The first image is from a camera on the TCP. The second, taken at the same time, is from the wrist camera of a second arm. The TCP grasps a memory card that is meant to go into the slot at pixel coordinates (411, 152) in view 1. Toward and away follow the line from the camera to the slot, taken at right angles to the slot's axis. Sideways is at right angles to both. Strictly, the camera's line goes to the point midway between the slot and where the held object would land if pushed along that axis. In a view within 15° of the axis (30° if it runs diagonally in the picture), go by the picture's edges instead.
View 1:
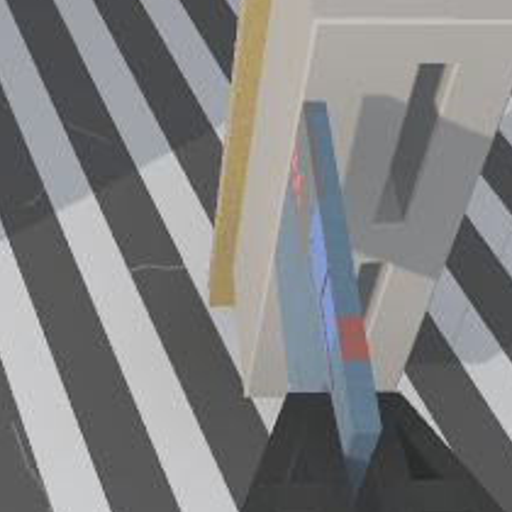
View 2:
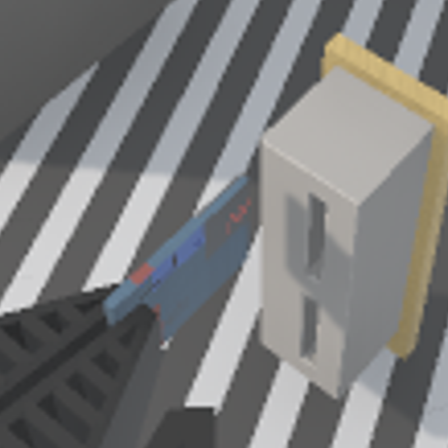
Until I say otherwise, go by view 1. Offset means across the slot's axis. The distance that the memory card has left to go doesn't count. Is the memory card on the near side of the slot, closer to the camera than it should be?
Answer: Yes

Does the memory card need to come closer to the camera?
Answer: No.

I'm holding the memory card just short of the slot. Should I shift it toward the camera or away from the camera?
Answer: I should shift it away from the camera.

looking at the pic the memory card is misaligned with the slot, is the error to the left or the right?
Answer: to the left

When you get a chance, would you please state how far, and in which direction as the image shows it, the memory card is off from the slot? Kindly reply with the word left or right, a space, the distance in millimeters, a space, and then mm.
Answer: left 11.6 mm

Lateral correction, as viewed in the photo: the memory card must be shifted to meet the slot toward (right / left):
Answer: Right
